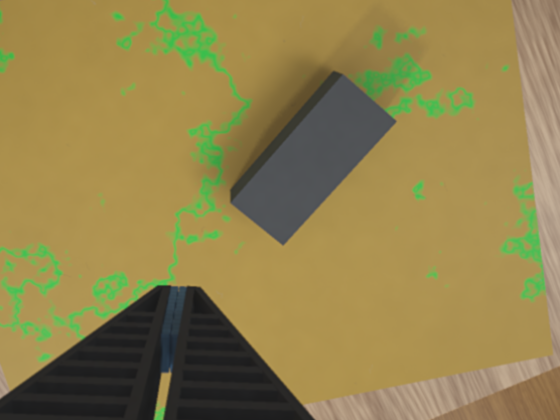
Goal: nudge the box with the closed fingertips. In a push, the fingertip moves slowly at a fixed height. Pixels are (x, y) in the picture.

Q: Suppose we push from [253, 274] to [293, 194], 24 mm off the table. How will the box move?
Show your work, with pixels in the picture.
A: In the picture, it goes mostly up.
The center of mass is at [308, 157].
The push's line passes through the center of mass.
Pushing up, through the center of mass, slides it with almost no turn.
Answer: It slides along with almost no turn.
